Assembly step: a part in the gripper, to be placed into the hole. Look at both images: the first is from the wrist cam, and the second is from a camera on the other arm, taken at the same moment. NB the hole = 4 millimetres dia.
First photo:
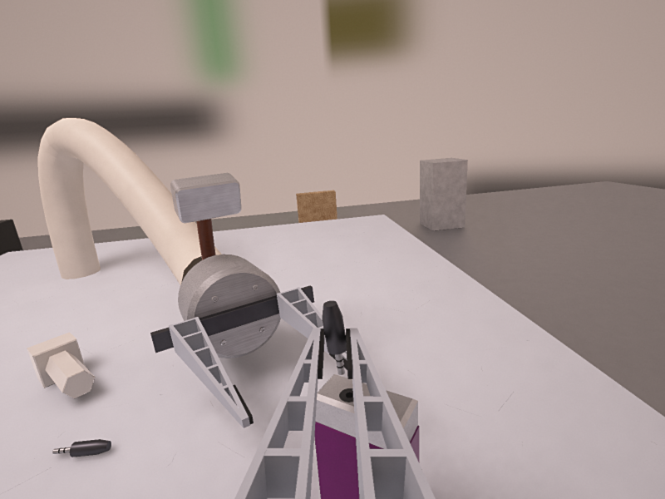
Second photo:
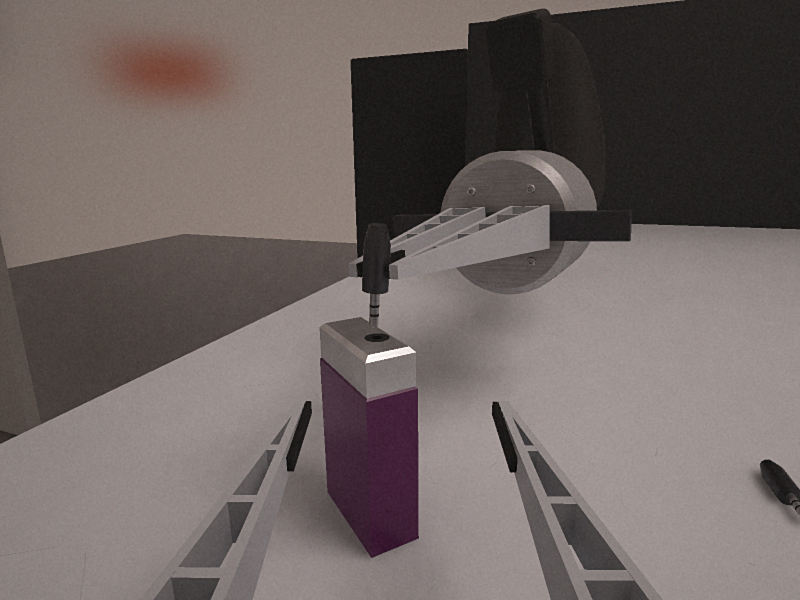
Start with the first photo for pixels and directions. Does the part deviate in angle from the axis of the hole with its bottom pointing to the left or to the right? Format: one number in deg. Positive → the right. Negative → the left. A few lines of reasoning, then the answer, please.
Bottom at [341, 373]
30 mm back along its center line: [332, 319]
If it were straight, that would be at [337, 318]
The difference has a component of 5.3 px to the left
At about 2.16 px/mm, that's 5.3 / 2.16 = 2.5 mm
Its rear end leans asin(2.5 / 30) = 5° that way, so its bottom points to the right
Final answer: +5
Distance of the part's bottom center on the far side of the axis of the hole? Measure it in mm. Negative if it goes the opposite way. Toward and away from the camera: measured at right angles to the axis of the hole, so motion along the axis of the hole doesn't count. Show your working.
The first photo: bottom at [341, 373], hole at [349, 395]
The second photo: bottom at [373, 326], hole at [377, 337]
Let g be the gap along the axis, d the offset away from the first photo's camera, and s the offset to the right in the first photo
s ≈ -3.1 mm
In the first photo it looks 10.0 mm out along the axis: 0.78 g + 0.63 d + 0.01 s = 10.0
In the second photo it looks 4.3 mm out along the axis: 0.94 g - 0.29 d + 0.18 s = 4.3
Solving: g = 7.3 mm, d = 6.9 mm
Final answer: +6.9
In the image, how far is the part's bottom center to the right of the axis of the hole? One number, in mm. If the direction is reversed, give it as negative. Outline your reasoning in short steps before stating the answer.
Bottom at [341, 373], hole at [349, 395]
Gap along the axis ≈ 7.3 mm
Pushed straight in, it lands at [342, 386]
Its miss has a component of 6.3 px to the left
Scale that way ≈ 2.06 px/mm
Offset = 6.3 / 2.06 = 3.1 mm
Final answer: -3.1
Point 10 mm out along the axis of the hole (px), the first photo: [348, 377]
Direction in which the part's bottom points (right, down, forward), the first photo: [0.15, 0.94, 0.30]
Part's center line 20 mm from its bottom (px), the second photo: [375, 274]
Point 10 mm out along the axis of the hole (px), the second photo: [376, 313]
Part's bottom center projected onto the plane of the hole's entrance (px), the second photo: [374, 344]
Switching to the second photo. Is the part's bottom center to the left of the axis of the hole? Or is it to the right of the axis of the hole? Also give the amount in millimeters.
1.2 mm left
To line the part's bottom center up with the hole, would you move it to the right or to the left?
Right
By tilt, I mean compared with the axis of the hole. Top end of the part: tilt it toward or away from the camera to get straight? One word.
away
